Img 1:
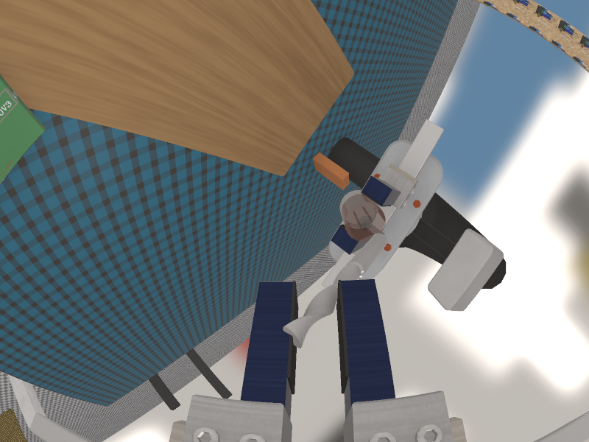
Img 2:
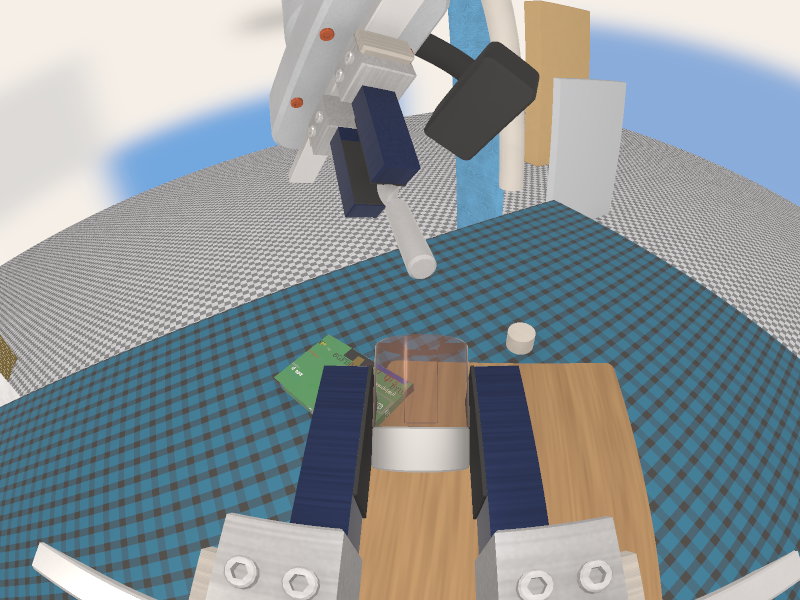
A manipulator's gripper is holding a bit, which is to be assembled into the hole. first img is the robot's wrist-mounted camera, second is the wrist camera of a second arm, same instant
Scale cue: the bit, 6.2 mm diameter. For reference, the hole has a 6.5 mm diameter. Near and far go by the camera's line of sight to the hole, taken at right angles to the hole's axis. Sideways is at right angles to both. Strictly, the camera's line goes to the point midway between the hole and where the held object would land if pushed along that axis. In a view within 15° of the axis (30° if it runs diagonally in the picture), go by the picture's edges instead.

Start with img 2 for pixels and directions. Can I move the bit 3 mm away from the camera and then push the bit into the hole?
No. Swing the bit's back end 14 degrees right and 27 degrees toward the camera, pivoting on its leading end. Then make that move, and push it straight in.
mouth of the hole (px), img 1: (365,223)
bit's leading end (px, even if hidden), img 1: (380,240)
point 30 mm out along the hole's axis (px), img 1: (381,253)
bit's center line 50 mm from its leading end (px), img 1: (317,311)
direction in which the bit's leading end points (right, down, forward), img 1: [0.55, -0.29, 0.78]
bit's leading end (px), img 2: (422,268)
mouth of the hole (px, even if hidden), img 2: (421,346)
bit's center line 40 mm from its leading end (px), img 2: (387,188)
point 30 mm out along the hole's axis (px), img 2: (420,218)
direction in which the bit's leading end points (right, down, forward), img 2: [0.21, 0.65, -0.73]
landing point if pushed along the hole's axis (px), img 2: (423,341)
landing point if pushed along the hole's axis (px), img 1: (372,226)
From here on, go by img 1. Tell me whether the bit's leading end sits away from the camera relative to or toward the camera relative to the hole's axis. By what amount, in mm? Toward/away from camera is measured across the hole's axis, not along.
away, 3 mm
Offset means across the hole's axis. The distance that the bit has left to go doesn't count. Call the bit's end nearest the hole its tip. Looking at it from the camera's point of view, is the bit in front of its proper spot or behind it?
behind
